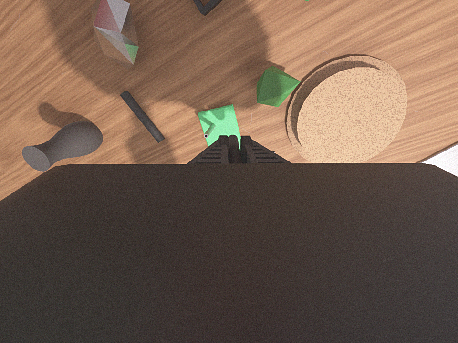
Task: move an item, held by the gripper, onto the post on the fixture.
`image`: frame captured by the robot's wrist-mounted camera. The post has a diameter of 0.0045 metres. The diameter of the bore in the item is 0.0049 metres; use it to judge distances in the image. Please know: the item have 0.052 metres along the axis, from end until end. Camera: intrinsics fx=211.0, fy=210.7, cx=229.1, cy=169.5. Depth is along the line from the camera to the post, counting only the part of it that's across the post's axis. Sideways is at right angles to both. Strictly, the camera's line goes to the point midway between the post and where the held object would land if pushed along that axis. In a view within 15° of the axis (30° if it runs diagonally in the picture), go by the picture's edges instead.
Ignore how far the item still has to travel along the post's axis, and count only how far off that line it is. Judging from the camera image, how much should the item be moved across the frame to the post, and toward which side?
19.5 mm toward the left
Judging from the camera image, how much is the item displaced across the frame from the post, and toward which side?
19.5 mm toward the right
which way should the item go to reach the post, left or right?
left
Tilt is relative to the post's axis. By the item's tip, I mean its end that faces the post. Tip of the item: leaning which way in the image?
Left
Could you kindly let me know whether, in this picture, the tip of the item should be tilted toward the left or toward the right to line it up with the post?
The tip should be tilted toward the right.
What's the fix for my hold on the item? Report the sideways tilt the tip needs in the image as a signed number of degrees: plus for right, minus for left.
8.4°
